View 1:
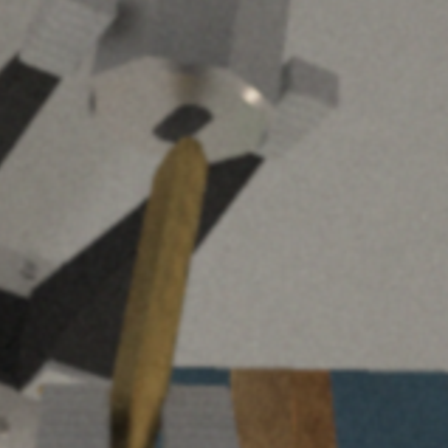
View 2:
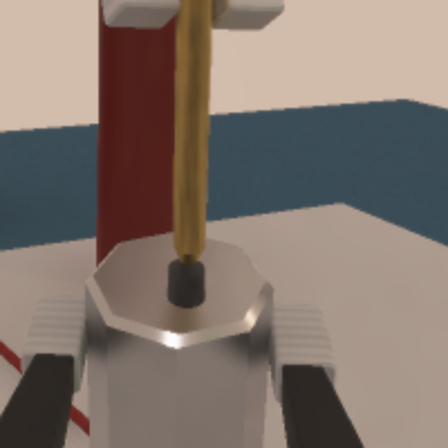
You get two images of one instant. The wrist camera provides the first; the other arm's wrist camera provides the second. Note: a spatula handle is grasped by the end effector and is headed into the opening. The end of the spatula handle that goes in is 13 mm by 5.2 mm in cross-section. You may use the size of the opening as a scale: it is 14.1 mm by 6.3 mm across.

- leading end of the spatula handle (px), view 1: (184, 146)
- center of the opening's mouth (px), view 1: (182, 124)
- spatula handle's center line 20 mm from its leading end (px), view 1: (162, 262)
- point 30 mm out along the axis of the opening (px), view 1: (153, 294)
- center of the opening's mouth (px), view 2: (186, 281)
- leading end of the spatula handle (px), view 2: (188, 250)
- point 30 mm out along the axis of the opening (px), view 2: (190, 121)
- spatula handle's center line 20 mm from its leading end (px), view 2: (190, 146)
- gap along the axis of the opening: 5.0 mm
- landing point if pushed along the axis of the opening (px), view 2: (187, 275)
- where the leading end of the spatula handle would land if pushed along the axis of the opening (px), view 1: (189, 120)
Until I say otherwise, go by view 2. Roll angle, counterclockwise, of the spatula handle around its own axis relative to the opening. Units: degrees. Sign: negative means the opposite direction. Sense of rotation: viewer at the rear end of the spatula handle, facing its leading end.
+0.8
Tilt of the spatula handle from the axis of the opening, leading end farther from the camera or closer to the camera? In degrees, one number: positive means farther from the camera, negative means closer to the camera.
+2.5
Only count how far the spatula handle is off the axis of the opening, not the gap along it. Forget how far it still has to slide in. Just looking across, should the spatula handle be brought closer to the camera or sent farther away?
closer
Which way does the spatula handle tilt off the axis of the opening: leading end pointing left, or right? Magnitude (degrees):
0.0 degrees
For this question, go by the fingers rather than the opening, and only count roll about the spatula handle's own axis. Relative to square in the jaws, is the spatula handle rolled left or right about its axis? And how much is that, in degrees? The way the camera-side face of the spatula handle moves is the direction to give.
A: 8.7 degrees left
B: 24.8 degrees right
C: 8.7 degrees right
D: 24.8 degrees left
D
